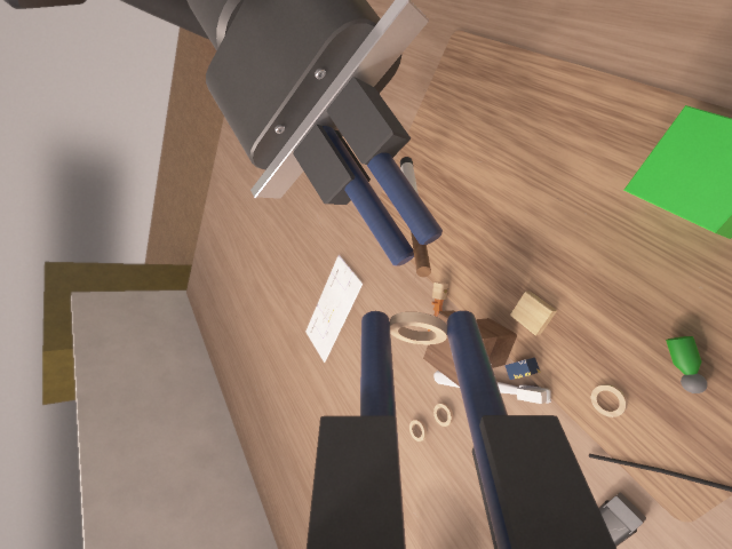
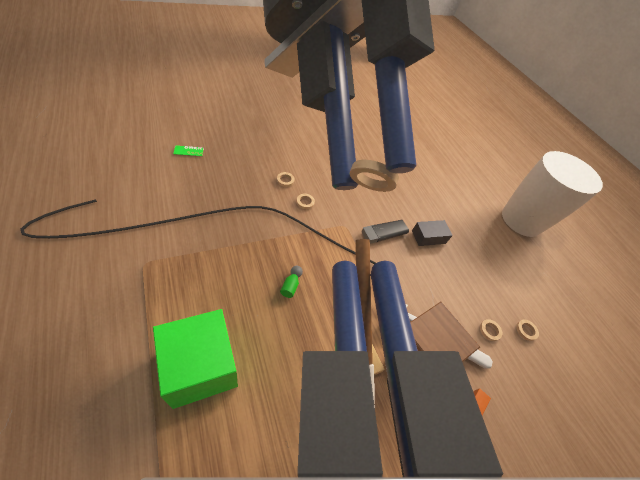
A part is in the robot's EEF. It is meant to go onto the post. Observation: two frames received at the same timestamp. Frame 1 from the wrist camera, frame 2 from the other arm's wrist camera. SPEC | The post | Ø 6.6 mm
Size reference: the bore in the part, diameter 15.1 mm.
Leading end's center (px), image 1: (418, 323)
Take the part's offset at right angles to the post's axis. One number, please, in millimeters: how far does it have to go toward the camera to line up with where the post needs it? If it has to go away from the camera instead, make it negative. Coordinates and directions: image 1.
+1.1 mm
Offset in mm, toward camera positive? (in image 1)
-1.1 mm
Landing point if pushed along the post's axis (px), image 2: (373, 239)
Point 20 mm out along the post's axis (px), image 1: (429, 305)
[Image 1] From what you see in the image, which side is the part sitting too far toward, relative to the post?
The left
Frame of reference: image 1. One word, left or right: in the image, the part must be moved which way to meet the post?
right
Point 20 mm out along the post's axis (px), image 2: (361, 198)
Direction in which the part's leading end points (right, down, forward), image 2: [-0.34, 0.92, -0.20]
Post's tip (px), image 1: (423, 271)
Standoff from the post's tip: 28.0 mm
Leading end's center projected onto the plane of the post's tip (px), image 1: (412, 275)
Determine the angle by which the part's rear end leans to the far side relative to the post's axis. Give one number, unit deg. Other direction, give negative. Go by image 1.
15
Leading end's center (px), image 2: (372, 180)
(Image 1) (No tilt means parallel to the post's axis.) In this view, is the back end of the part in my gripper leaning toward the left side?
Yes
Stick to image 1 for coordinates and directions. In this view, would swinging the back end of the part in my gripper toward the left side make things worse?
Yes
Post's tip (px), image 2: (362, 240)
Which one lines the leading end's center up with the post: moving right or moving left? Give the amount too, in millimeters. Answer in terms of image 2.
5.2 mm left
